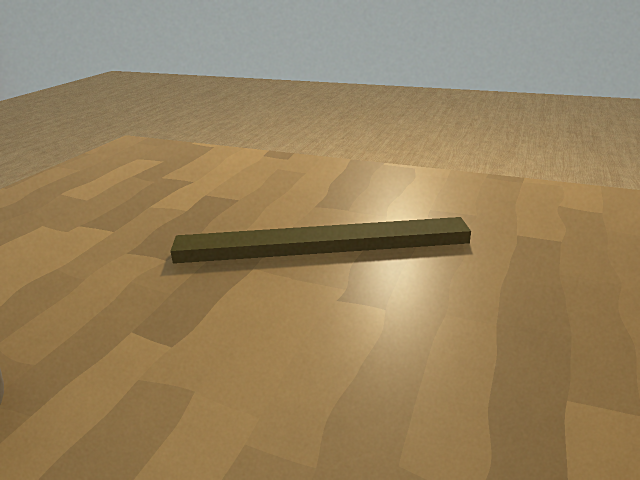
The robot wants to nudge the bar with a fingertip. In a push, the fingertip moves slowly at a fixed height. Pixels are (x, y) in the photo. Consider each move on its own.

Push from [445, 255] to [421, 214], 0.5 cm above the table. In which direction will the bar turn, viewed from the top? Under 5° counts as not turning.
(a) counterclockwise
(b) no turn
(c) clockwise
a

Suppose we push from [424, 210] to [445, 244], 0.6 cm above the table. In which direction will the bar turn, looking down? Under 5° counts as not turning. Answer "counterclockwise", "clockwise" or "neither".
clockwise

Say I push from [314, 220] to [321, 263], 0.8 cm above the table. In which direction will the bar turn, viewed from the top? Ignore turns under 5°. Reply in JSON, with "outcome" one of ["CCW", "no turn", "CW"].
{"outcome": "CCW"}

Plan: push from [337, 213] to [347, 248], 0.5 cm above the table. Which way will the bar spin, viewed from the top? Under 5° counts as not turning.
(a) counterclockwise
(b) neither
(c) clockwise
c

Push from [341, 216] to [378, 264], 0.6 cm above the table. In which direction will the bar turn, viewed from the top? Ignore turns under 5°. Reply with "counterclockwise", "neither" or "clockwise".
clockwise

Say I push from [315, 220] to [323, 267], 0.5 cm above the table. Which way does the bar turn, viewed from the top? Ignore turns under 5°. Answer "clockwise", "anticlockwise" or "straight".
anticlockwise

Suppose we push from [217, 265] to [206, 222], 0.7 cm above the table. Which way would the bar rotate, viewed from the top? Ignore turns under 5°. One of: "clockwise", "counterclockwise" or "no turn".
clockwise

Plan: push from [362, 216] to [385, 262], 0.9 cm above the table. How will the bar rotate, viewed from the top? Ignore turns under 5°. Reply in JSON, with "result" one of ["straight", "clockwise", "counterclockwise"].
{"result": "clockwise"}
